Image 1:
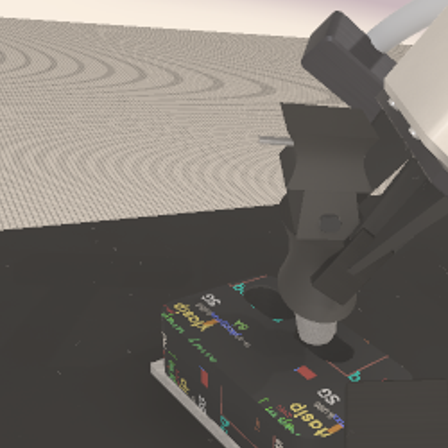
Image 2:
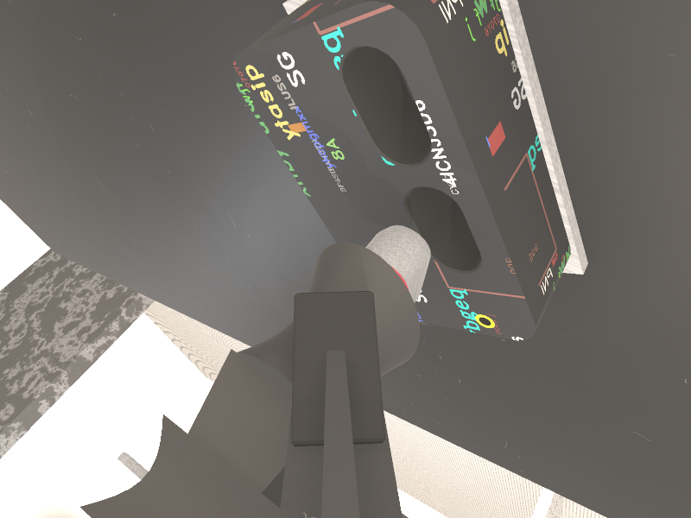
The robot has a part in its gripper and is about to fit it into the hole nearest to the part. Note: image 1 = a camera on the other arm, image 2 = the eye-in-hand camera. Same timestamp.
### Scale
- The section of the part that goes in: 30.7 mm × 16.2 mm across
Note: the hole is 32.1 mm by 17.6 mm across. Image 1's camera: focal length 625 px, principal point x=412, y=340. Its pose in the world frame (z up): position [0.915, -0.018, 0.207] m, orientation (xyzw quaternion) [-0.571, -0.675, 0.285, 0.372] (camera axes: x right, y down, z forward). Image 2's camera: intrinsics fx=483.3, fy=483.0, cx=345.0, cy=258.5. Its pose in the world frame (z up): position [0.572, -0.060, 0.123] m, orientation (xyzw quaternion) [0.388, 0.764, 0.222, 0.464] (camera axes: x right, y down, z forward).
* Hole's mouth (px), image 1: x=323, y=342
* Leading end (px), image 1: x=314, y=327
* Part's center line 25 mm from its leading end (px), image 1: x=317, y=277
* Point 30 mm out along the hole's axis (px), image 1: x=330, y=285
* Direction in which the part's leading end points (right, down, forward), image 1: [-0.14, 0.81, 0.56]
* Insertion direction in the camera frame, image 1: [-0.18, 0.81, 0.56]
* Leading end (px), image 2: x=405, y=257
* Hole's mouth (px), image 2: x=442, y=232
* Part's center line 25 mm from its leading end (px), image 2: x=356, y=323
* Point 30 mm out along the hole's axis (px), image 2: x=390, y=312
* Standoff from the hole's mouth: 11 mm
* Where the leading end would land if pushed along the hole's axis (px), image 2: x=423, y=231
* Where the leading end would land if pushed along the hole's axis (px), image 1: x=312, y=347
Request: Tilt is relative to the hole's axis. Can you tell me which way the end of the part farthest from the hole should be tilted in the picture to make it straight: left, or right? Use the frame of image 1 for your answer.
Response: Right
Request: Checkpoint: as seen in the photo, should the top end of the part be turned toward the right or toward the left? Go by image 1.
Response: right
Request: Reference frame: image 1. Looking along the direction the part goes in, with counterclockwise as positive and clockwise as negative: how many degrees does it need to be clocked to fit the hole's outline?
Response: 33°
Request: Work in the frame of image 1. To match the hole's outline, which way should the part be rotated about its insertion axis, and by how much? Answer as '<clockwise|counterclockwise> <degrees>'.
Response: counterclockwise 33
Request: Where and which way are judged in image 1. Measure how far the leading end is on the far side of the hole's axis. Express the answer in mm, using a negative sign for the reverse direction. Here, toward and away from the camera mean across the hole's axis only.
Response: -5
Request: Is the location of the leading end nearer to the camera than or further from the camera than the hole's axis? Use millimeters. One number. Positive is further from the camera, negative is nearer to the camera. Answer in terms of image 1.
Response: -5
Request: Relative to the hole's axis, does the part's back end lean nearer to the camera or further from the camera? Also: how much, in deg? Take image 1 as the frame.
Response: 0 deg
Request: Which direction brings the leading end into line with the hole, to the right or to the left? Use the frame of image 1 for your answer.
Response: Right
